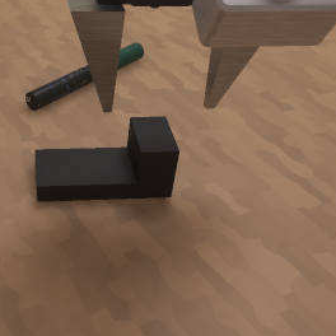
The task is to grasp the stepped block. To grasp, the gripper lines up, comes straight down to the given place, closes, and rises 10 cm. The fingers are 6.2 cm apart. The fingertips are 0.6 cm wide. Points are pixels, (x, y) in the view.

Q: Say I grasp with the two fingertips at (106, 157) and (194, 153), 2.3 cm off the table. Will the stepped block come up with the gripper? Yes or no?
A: Yes
